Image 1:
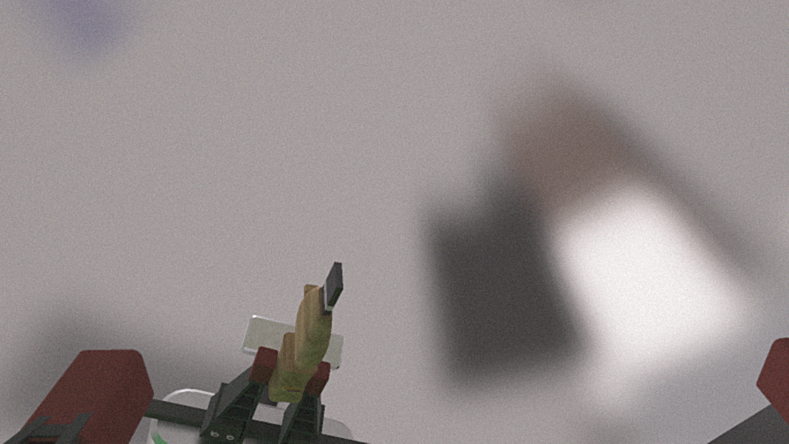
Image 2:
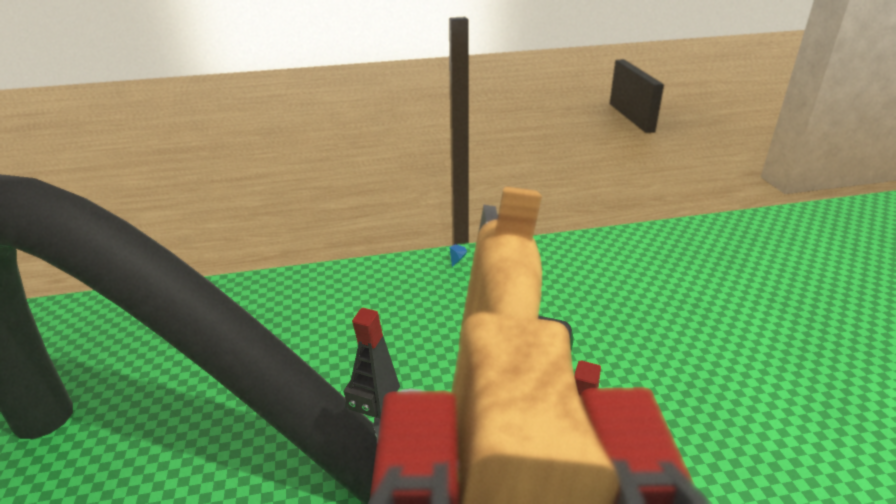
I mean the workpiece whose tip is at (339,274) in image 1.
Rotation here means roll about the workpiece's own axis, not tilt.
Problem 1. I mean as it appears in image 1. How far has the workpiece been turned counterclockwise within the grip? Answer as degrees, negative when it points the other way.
9
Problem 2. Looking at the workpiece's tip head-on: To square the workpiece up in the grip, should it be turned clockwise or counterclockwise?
Clockwise
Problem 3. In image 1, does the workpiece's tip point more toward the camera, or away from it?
Toward
